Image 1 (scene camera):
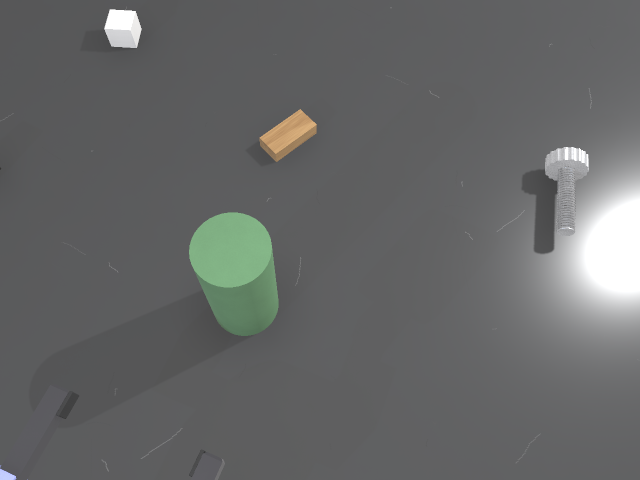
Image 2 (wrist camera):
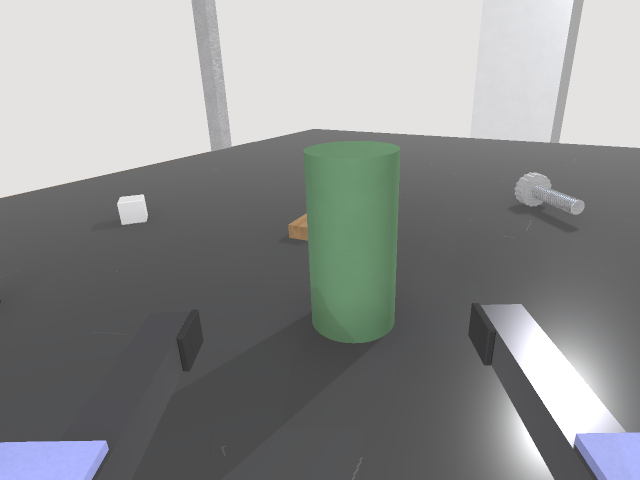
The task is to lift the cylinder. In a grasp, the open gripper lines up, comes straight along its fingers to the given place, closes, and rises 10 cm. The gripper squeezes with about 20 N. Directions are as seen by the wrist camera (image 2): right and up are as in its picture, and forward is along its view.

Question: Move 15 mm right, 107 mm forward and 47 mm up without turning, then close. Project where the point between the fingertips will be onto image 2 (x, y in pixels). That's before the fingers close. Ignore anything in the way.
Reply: (352, 209)

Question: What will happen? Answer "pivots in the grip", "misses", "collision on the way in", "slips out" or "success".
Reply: success

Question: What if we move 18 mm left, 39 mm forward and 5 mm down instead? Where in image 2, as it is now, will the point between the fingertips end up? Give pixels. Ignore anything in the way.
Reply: (290, 315)

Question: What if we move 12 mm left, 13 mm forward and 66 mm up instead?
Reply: (301, 144)

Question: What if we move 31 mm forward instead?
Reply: (331, 307)

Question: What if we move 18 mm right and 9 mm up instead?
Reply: (384, 297)

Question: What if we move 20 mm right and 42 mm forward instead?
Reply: (375, 304)

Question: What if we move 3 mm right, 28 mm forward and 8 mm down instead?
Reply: (338, 328)

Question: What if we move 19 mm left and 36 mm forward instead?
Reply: (288, 306)

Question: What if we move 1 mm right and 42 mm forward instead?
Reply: (334, 304)
